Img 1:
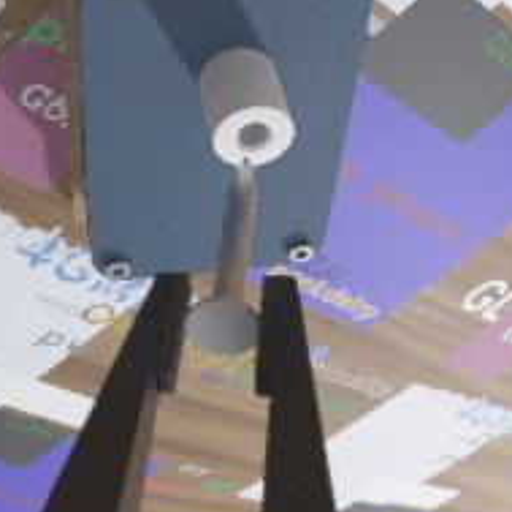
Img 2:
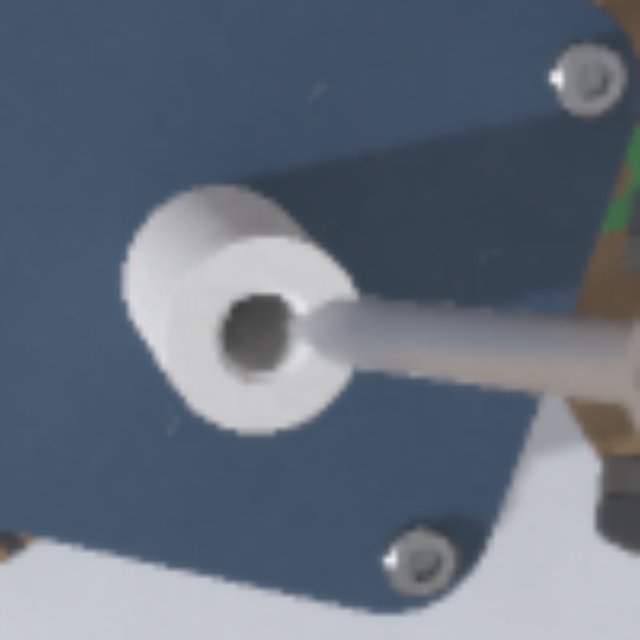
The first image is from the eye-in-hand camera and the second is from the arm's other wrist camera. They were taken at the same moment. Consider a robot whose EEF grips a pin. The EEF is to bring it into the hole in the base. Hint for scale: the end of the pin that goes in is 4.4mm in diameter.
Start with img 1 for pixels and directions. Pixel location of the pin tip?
(246, 158)
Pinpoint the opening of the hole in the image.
(253, 137)
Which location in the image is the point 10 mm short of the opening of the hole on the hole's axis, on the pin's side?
(266, 181)
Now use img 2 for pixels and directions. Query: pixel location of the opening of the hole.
(264, 335)
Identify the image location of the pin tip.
(289, 325)
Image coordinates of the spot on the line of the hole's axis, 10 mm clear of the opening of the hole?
(301, 381)
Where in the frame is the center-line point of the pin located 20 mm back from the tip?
(467, 345)
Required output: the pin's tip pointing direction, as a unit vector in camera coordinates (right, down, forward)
[-0.38, -0.03, 0.92]
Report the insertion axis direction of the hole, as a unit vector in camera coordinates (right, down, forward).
[-0.10, -0.25, 0.96]
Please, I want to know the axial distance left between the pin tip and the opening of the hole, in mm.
4.5
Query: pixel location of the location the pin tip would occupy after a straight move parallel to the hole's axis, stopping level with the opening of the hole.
(273, 306)
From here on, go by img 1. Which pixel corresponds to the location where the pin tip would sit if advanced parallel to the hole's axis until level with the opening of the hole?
(241, 138)
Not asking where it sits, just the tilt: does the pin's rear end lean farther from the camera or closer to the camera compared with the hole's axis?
closer
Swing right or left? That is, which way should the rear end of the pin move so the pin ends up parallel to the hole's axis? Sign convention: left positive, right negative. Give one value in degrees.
-12.1
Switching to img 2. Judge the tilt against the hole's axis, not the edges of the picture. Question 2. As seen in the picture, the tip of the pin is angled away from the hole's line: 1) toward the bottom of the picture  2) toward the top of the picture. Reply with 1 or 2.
1
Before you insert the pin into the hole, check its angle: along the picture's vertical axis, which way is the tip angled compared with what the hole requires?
Down
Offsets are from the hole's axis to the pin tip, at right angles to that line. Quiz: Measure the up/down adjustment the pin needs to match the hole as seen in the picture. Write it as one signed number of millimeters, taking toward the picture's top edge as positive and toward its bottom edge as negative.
-2.0 mm
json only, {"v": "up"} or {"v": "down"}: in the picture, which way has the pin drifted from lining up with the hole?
{"v": "up"}
